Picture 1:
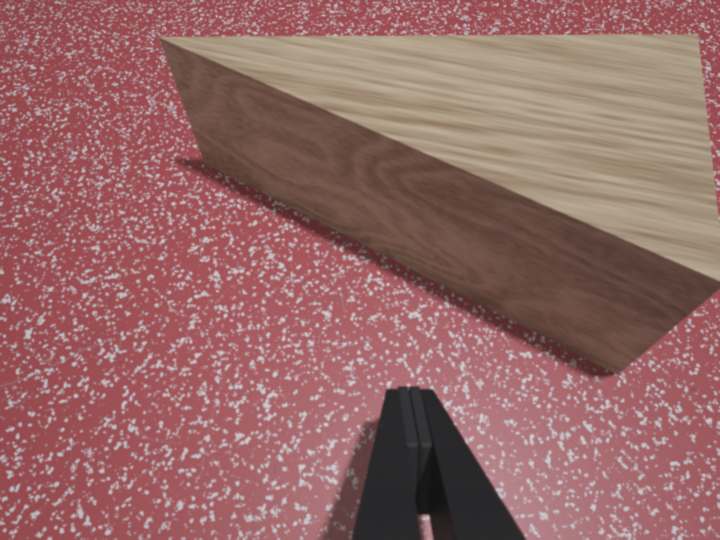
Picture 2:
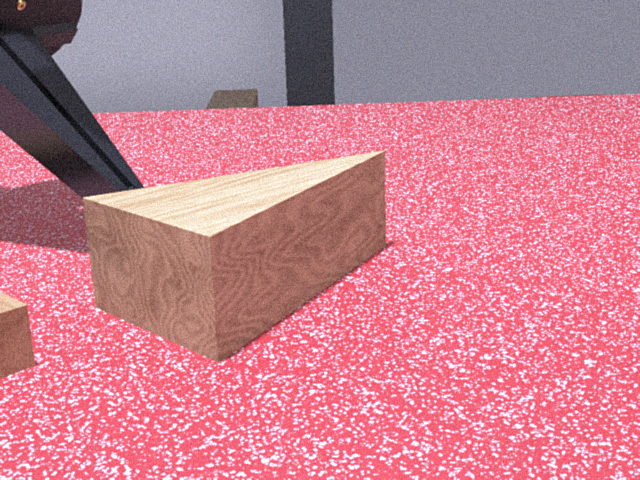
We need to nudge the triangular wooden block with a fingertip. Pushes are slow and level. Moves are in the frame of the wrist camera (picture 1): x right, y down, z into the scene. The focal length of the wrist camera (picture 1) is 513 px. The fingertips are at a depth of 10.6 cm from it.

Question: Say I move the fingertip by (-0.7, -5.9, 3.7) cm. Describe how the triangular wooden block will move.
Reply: It slides, and turns clockwise by about 20° (seen from above).
